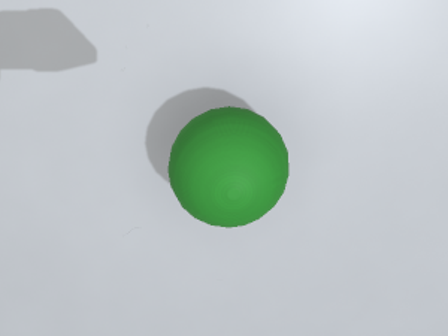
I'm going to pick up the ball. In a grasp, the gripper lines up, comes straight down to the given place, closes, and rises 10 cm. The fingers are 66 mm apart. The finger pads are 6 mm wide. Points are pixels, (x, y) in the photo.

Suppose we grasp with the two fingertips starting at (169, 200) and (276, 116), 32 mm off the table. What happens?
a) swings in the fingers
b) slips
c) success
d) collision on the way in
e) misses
c
